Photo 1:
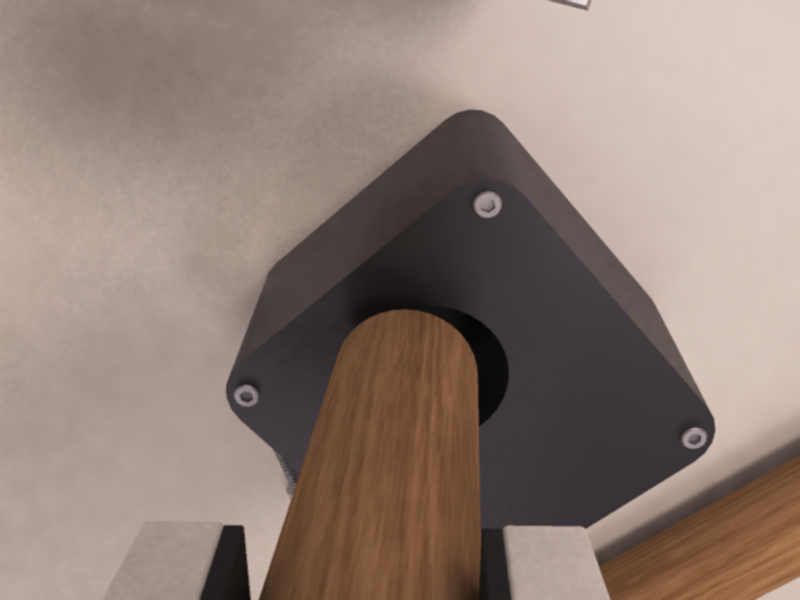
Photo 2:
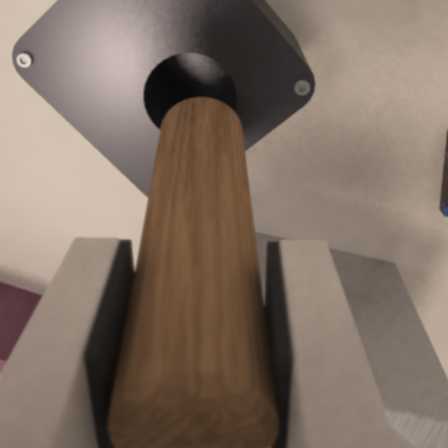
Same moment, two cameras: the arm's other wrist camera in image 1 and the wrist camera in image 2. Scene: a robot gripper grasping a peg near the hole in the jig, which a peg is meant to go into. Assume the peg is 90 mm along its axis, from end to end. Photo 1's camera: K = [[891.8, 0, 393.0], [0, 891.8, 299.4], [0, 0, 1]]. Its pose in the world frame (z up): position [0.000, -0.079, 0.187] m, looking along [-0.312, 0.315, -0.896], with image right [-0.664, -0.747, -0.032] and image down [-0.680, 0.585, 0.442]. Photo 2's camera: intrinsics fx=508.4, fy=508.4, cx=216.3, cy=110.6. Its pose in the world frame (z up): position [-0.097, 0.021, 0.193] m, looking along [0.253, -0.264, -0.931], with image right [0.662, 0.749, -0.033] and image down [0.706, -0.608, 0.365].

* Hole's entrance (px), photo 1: [429, 376]
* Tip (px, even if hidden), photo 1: [406, 370]
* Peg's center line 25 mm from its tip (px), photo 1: [395, 445]
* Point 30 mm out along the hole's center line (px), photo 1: [430, 476]
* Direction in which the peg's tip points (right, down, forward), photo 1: [0.08, -0.36, 0.93]
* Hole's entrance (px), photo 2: [189, 98]
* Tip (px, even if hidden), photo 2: [201, 131]
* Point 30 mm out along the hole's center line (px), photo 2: [180, 139]
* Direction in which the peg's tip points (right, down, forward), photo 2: [-0.01, -0.44, 0.90]
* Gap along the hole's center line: 9.5 mm
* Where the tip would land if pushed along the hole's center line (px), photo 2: [203, 119]
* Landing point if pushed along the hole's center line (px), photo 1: [407, 343]

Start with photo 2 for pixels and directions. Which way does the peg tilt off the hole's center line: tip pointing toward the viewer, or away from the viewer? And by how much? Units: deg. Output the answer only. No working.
4° toward

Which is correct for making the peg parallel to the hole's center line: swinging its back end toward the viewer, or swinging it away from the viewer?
Toward

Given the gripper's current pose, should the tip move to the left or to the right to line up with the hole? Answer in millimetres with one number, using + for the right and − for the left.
-5.3

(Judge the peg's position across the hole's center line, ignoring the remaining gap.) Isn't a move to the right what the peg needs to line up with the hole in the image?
No

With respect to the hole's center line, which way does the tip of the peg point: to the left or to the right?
Left

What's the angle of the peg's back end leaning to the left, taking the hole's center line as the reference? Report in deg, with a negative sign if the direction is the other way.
-4

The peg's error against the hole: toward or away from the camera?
Away

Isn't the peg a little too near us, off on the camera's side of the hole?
No

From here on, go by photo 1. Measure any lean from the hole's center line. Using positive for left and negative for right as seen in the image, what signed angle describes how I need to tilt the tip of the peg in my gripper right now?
3°

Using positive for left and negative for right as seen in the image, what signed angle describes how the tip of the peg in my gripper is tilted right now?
-3°
